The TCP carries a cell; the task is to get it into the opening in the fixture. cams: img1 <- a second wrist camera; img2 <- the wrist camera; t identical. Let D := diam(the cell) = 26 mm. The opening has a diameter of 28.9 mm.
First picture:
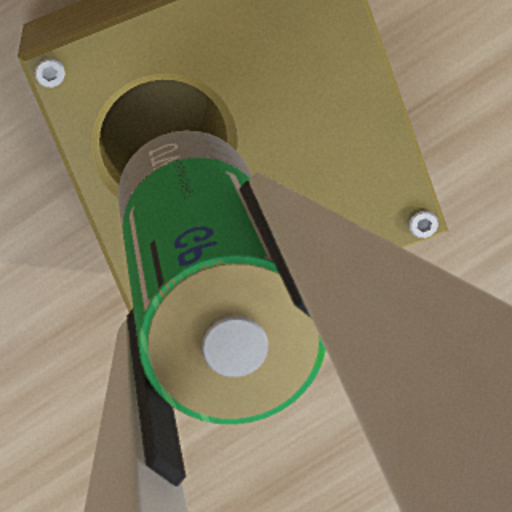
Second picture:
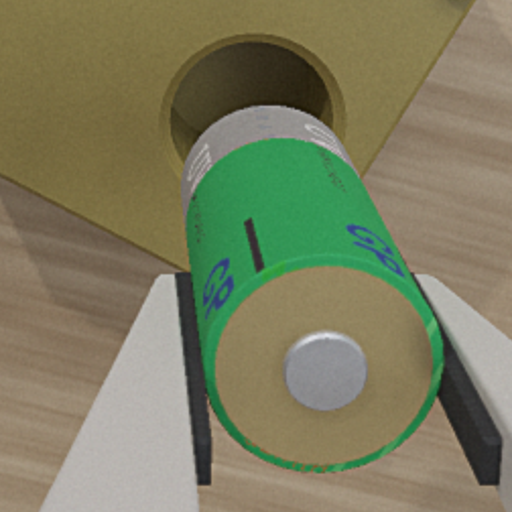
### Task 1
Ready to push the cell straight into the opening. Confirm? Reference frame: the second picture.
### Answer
Yes. It's lined up and straight, so guide it straight in.
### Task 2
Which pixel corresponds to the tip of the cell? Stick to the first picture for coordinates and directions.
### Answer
(185, 194)
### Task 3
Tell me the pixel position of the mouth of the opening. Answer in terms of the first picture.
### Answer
(164, 144)
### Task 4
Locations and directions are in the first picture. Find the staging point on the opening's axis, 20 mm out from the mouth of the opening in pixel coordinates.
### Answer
(175, 179)
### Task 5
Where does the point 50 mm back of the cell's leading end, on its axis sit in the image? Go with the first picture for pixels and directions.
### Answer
(233, 342)
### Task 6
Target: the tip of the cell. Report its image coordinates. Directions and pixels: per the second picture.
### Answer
(266, 187)
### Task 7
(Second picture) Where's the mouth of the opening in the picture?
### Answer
(252, 124)
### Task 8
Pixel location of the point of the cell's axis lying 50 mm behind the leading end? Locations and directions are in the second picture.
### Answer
(323, 367)
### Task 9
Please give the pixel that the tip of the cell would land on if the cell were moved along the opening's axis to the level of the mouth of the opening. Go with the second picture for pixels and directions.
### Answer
(246, 122)
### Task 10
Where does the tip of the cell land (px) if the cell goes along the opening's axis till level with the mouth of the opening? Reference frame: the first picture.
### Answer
(167, 141)
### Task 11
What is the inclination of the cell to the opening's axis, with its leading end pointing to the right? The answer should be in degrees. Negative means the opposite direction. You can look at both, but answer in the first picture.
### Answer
0
